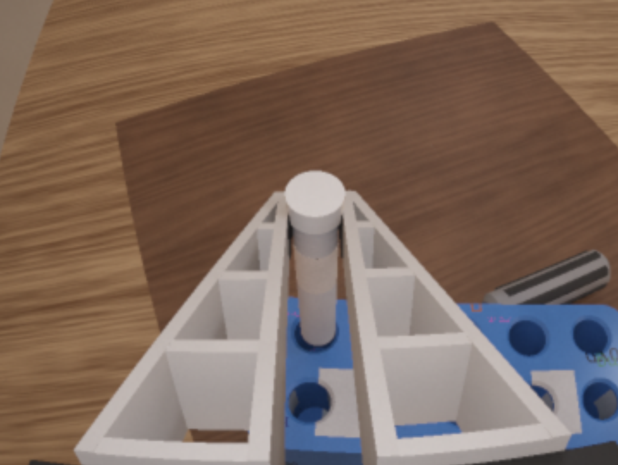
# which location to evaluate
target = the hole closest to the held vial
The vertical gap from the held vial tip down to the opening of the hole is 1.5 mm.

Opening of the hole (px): [314, 331]
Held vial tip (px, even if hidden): [318, 331]
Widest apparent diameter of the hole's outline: 41 px
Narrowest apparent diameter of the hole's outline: 37 px
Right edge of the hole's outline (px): [335, 329]
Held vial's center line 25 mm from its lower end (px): [317, 300]
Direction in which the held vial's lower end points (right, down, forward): [-0.07, 0.63, 0.77]
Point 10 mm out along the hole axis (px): [313, 320]
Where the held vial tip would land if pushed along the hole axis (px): [318, 332]

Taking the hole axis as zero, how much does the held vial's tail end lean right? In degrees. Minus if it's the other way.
2

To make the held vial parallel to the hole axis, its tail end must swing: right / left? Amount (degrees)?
2 deg left

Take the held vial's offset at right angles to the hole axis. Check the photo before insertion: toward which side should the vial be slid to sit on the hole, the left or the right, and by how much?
The left, 1 mm

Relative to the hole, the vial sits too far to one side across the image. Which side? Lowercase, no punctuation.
right

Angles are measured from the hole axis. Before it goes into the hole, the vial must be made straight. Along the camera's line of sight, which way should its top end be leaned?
Toward the camera

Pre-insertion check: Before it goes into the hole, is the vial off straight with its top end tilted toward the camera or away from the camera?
Its top end is tilted 2° away from the camera.
